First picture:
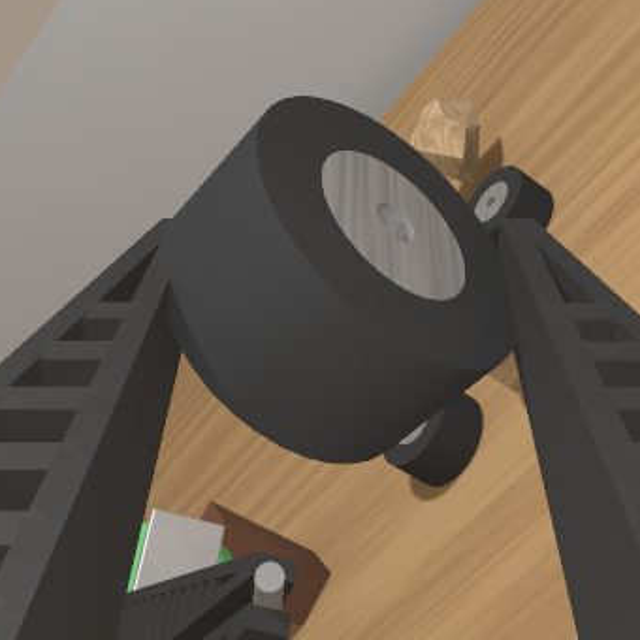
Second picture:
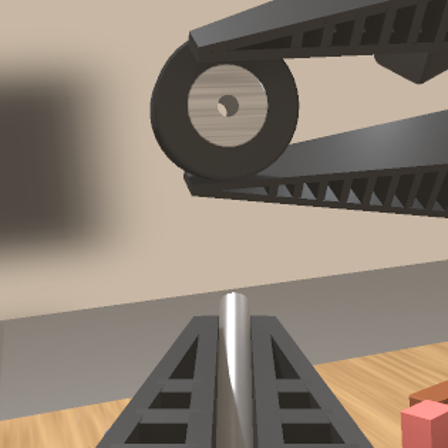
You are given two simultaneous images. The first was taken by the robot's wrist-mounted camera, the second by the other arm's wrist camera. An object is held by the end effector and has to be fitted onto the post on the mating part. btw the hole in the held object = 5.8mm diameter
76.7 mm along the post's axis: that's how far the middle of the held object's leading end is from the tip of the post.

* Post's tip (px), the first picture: (269, 576)
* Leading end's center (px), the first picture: (289, 322)
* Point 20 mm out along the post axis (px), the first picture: (273, 529)
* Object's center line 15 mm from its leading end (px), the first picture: (364, 251)
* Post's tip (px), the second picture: (234, 304)
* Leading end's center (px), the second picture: (228, 105)
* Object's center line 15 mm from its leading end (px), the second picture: (219, 110)
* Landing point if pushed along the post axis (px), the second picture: (225, 303)
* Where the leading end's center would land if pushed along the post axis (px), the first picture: (269, 567)
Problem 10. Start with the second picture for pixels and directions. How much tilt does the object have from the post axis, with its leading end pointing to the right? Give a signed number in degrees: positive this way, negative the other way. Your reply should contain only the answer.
9
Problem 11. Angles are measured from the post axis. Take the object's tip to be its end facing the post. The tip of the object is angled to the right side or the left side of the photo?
It is angled to the right side.
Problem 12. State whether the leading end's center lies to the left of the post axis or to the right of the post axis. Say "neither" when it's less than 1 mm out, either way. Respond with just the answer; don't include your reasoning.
Left
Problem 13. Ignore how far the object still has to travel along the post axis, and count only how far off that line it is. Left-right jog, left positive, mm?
-2 mm
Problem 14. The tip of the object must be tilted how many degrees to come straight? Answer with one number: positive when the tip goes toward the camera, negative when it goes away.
-33°
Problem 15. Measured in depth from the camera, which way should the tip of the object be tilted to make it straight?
Away from the camera
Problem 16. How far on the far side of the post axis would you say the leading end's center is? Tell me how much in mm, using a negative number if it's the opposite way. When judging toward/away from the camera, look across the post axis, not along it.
0
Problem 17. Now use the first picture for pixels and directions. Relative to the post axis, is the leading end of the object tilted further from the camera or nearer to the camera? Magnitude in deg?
9° nearer
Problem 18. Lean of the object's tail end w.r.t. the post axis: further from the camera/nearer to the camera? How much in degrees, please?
9° further
